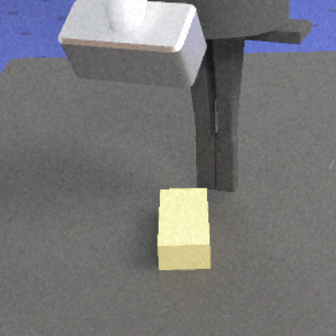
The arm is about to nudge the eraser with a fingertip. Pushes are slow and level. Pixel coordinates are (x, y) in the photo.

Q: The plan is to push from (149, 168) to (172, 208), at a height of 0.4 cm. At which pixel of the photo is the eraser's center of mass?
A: (184, 226)

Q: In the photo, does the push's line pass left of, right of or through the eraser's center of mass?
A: Through it

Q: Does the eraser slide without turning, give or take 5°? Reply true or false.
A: true
